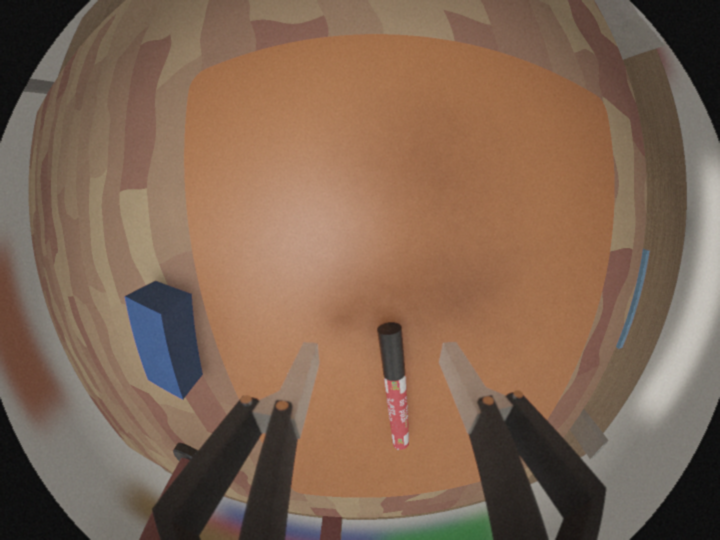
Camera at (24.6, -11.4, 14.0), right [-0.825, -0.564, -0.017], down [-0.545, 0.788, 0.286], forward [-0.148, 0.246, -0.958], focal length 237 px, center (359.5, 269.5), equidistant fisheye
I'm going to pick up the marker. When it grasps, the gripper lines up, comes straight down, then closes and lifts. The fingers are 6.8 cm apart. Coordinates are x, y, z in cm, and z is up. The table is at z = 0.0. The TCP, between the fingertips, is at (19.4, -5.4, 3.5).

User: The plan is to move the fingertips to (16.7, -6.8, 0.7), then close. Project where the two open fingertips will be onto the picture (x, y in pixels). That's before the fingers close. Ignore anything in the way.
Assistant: (371, 333) and (468, 330)

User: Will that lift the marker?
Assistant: Yes.

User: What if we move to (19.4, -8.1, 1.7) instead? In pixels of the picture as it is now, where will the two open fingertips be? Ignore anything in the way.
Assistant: (347, 303) and (461, 303)
